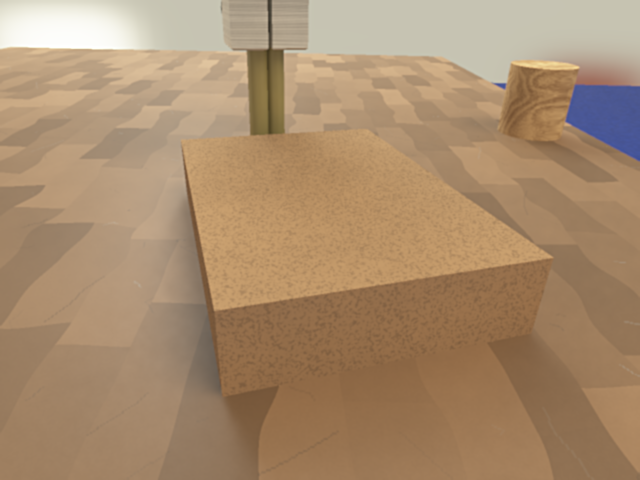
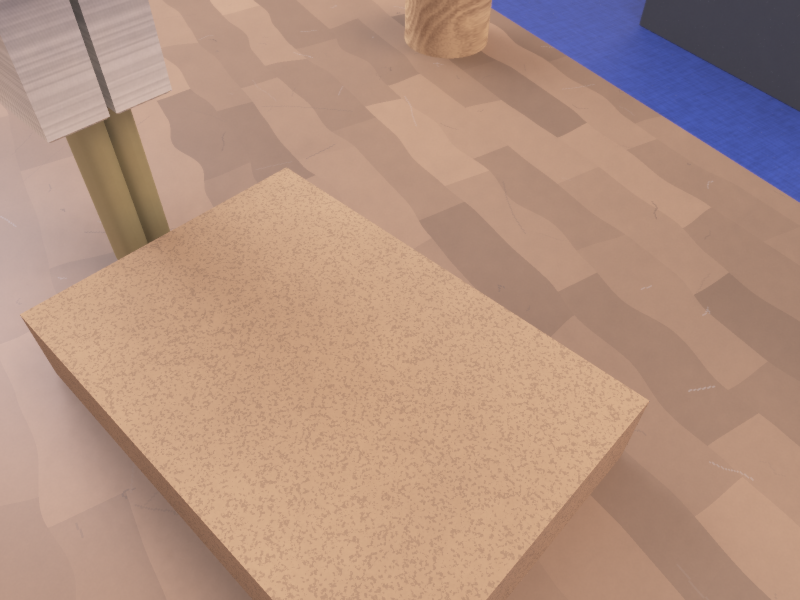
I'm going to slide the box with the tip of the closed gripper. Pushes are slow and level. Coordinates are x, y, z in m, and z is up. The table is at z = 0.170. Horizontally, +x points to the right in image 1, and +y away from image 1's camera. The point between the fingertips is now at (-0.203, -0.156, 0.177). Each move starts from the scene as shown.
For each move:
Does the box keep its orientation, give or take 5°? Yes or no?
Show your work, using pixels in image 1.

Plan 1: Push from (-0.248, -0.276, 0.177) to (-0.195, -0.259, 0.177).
Center of mass: (319, 216)
Path: (124, 258) to (263, 241)
Looking along the push, its line passes 0.001 m right of the center of mass.
That leaves almost no lever to turn it.
Answer: Yes

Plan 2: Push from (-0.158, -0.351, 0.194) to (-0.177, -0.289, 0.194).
Center of mass: (319, 216)
Path: (374, 360) to (303, 240)
Looking along the push, its line passes 0.017 m left of the center of mass.
Pushing on the left turns it clockwise.
Answer: No

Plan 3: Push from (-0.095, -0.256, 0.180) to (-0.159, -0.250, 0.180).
Center of mass: (319, 216)
Path: (495, 237) to (346, 227)
Looking along the push, its line passes 0.002 m right of the center of mass.
That leaves almost no lever to turn it.
Answer: Yes
